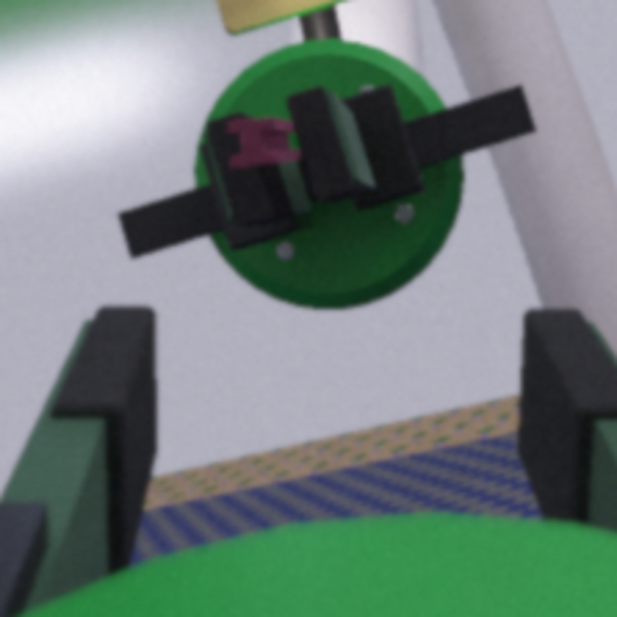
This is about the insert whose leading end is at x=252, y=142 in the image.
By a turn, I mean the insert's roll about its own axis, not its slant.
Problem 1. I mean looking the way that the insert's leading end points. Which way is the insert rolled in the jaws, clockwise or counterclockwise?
Counterclockwise
